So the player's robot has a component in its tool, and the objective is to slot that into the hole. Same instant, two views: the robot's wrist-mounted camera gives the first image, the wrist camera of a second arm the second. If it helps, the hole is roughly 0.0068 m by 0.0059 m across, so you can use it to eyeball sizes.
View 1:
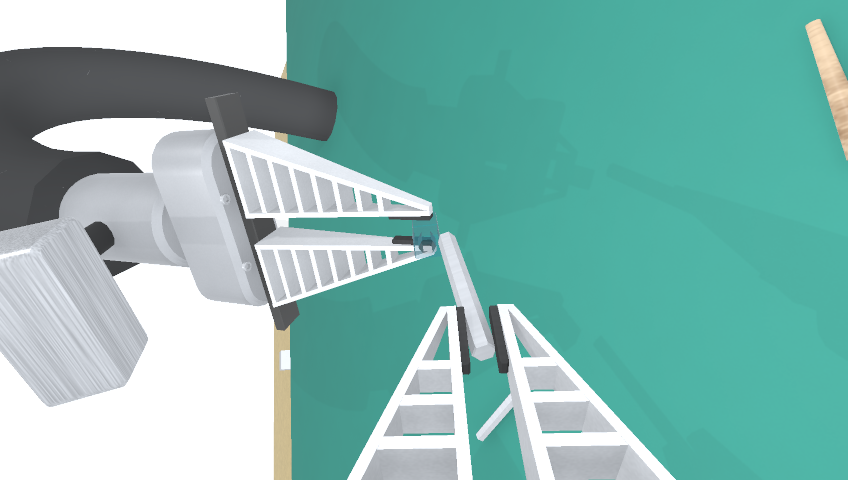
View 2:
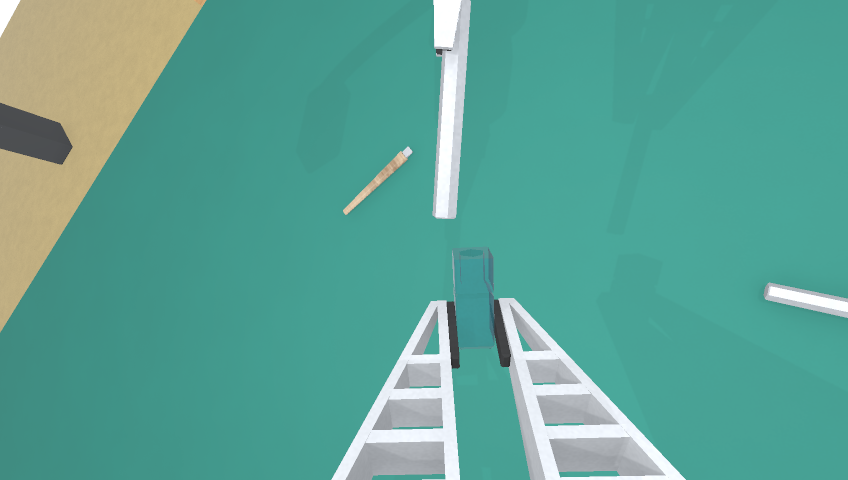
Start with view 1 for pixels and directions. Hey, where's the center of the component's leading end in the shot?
(446, 238)
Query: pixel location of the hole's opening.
(427, 246)
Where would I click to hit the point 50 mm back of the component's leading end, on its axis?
(481, 343)
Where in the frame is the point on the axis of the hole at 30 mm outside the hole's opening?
(432, 290)
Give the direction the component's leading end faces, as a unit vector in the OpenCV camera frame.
[-0.11, -0.49, 0.86]
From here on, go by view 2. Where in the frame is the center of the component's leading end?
(444, 217)
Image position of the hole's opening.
(471, 252)
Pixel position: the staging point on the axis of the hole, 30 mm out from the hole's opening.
(468, 128)
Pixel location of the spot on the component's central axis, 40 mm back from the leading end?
(454, 56)
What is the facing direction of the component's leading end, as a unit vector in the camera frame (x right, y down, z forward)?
[-0.05, 0.99, 0.15]
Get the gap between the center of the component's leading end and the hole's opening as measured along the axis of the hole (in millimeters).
7.8 mm
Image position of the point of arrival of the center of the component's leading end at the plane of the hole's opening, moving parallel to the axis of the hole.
(445, 246)
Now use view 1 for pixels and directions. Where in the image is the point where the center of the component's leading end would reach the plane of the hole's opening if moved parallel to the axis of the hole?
(444, 229)
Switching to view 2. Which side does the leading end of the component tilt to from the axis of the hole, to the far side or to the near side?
Near side
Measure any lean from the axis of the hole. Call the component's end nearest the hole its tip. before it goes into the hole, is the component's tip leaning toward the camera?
yes
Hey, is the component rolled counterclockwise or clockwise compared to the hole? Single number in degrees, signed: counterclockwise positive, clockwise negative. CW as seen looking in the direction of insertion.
14
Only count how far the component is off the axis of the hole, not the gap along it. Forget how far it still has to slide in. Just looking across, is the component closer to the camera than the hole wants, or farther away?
farther away
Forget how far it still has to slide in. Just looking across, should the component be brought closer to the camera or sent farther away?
closer
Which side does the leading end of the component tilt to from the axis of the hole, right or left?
Left
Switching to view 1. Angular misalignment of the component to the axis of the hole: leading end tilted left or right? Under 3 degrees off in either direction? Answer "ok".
Left
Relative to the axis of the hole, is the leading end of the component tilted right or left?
Left
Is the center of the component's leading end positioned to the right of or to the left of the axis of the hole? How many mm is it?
Right, 7.2 mm
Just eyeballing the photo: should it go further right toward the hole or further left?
It should go further left.
